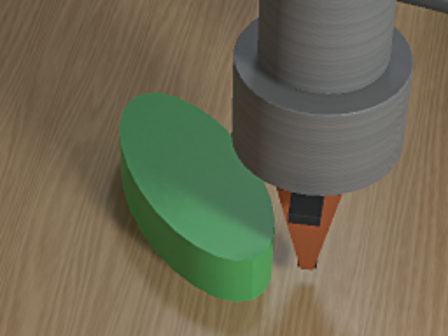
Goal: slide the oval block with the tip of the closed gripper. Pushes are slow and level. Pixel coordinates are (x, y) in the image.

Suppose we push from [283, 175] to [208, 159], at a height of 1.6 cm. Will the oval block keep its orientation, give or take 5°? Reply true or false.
false
